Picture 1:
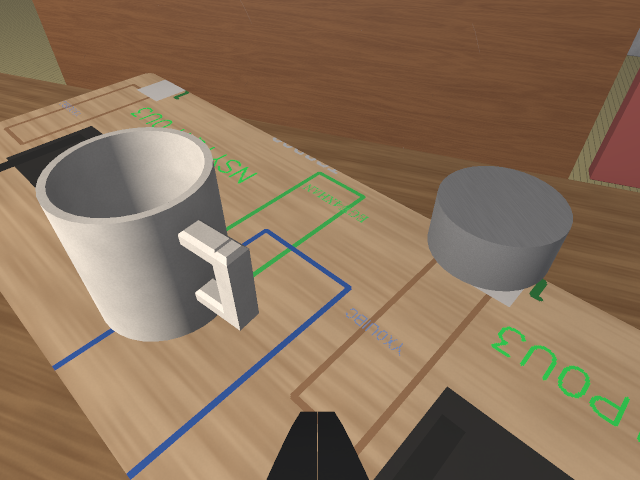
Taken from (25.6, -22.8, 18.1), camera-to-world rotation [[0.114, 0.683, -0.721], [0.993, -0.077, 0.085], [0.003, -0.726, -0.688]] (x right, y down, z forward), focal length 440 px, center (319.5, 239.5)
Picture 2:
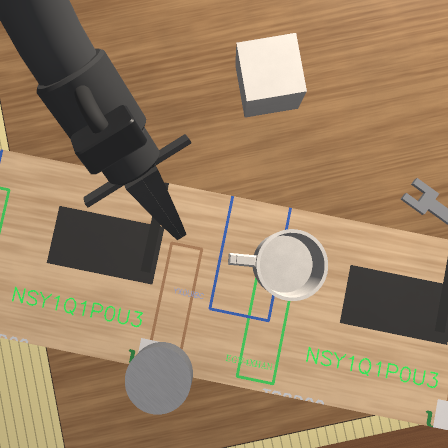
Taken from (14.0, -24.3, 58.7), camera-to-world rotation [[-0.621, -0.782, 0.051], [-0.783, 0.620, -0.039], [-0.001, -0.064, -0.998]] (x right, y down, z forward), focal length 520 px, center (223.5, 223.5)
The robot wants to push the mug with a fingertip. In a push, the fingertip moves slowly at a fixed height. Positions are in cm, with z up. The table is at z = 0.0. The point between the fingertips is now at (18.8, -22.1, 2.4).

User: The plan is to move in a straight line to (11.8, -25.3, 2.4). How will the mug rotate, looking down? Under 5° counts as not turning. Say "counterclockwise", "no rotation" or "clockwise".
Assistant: counterclockwise

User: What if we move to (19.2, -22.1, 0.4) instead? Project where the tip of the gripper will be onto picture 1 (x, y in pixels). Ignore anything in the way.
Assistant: (318, 457)
